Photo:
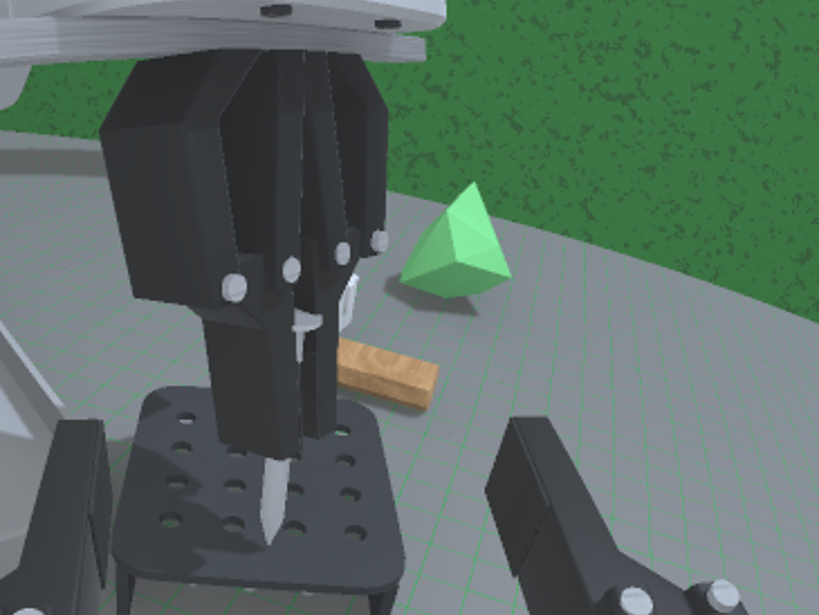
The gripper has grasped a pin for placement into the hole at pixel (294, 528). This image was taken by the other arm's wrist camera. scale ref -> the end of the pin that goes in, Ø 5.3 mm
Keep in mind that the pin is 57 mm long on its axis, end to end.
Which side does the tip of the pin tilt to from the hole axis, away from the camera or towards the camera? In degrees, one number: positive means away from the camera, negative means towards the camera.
-4
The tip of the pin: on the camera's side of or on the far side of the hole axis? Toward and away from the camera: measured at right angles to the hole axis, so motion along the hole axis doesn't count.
Camera's side
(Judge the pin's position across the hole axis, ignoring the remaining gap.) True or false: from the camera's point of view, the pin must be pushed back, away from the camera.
True
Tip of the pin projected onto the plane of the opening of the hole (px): (268, 549)
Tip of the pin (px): (268, 544)
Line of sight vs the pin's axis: 52 degrees
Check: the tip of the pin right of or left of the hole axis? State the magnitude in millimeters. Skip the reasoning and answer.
5.5 mm left
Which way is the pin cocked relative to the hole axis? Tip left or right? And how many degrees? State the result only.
1 degree right
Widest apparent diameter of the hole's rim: 24 px
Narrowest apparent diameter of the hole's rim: 16 px
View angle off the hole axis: 49 degrees
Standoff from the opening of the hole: 1.7 mm
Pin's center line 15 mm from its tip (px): (274, 491)
